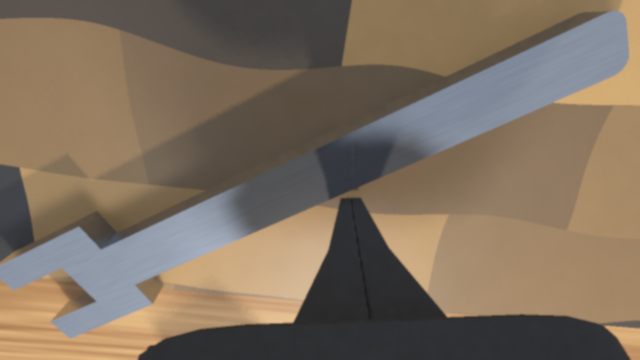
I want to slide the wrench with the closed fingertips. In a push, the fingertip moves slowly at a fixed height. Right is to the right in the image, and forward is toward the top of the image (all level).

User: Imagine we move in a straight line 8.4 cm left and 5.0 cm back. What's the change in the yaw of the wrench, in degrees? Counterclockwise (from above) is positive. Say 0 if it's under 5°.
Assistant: 0

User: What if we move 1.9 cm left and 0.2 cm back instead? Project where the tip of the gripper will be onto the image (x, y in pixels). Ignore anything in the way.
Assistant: (292, 210)

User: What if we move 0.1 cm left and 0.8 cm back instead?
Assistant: (346, 225)

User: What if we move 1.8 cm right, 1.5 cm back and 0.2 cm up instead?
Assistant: (403, 247)
